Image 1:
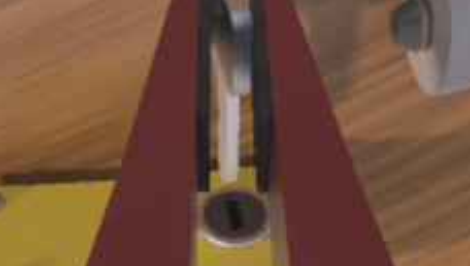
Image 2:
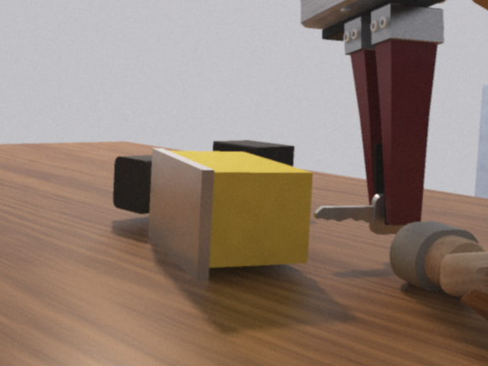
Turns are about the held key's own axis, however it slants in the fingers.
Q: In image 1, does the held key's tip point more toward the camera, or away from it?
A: away
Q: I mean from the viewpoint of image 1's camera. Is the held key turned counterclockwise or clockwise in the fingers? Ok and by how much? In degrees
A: 14.5° counterclockwise
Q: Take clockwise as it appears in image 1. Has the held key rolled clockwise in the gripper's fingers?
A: no
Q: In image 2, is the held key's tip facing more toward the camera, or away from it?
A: toward
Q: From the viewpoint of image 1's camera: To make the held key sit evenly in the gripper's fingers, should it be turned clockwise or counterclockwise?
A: clockwise
